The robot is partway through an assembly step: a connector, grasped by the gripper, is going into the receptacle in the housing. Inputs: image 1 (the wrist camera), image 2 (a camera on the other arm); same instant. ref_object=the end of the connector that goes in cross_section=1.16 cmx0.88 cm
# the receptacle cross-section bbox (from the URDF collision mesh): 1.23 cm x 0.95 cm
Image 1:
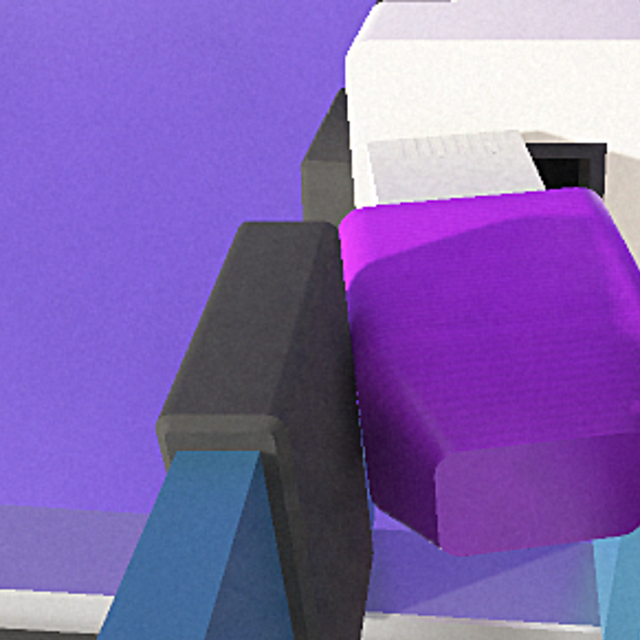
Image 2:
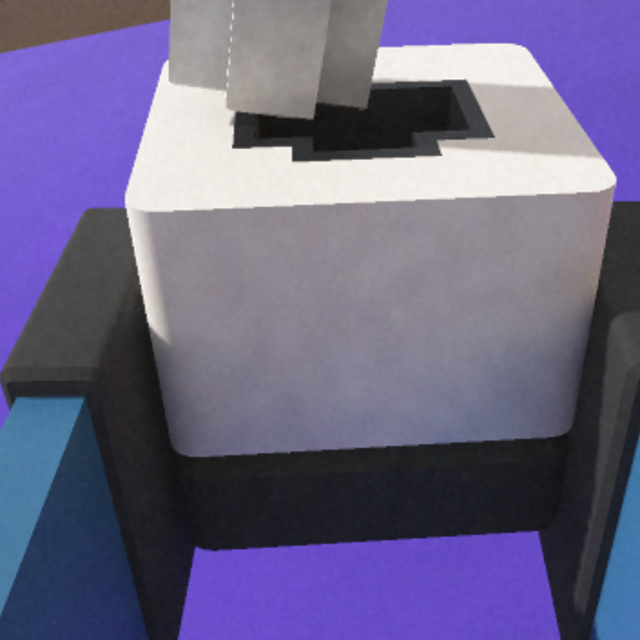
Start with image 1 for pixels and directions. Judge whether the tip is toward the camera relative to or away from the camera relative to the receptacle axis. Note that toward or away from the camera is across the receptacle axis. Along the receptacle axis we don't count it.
Toward
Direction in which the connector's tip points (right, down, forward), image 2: [-0.18, 0.69, 0.70]
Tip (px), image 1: (443, 175)
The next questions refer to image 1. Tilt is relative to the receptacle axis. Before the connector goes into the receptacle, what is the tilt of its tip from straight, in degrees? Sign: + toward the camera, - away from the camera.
+6.0°
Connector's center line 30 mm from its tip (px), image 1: (513, 399)
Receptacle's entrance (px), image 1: (511, 204)
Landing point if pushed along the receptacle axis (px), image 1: (445, 169)
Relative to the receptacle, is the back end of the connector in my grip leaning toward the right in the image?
Yes
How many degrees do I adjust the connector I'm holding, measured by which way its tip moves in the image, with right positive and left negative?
11.2°
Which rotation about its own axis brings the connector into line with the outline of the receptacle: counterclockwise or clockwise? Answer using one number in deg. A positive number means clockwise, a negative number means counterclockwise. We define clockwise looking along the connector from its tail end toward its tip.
1.0
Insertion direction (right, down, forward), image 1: [0.02, -0.57, 0.82]
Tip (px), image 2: (268, 73)
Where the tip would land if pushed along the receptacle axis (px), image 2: (270, 99)
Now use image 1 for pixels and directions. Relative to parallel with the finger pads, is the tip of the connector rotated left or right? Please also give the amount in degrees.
Left, 10.6°
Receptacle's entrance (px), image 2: (358, 111)
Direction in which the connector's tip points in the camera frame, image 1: [-0.17, -0.66, 0.73]
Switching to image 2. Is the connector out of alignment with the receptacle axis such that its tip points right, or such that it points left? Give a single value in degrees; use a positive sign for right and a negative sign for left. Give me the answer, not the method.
-10.7
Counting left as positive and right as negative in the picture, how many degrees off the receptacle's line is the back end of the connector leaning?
-10.7°
